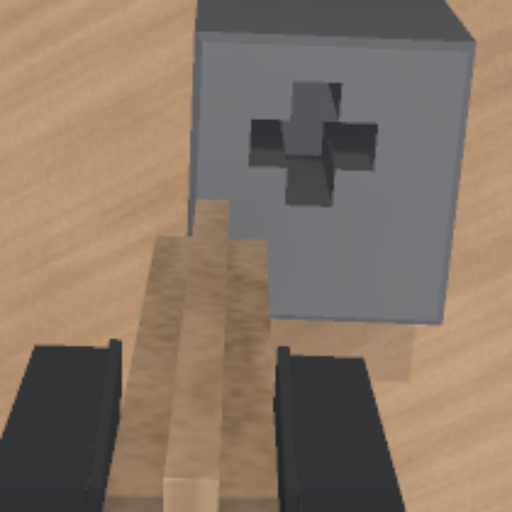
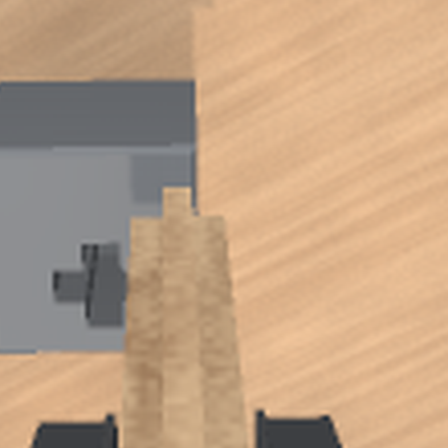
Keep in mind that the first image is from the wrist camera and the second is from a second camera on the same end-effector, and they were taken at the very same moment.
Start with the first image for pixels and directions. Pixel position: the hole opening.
(312, 145)

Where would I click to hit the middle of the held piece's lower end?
(210, 253)

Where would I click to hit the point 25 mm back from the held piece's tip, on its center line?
(205, 321)

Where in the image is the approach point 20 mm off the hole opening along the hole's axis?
(322, 193)

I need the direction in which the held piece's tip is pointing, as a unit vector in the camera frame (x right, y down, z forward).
[0.04, -0.41, 0.91]

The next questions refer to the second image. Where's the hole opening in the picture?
(103, 286)

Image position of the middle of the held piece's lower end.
(178, 228)

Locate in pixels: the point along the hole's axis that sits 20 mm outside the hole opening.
(93, 362)

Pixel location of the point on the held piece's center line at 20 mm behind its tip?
(180, 307)

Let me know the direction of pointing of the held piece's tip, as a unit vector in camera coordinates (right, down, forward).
[-0.03, -0.48, 0.88]

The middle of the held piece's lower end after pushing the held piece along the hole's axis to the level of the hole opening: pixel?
(178, 212)

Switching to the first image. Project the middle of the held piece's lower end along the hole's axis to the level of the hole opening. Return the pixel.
(210, 240)

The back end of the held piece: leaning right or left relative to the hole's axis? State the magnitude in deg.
0 degrees

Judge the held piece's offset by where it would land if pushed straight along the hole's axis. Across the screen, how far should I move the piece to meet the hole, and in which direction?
13.4 mm to the right

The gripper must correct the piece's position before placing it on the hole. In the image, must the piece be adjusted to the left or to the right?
To the right

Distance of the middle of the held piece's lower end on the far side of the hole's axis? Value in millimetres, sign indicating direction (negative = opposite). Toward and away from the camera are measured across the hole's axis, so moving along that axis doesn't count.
11.0

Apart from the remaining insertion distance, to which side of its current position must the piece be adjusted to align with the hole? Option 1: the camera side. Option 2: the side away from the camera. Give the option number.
1

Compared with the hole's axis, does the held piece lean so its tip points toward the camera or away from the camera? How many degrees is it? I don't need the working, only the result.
away, 2 degrees

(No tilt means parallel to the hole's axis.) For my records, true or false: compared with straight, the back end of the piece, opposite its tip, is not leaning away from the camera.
True

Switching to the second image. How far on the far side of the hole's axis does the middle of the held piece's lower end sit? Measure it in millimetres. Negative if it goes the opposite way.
-13.8

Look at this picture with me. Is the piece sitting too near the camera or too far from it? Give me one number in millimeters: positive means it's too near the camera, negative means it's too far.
+13.8 mm
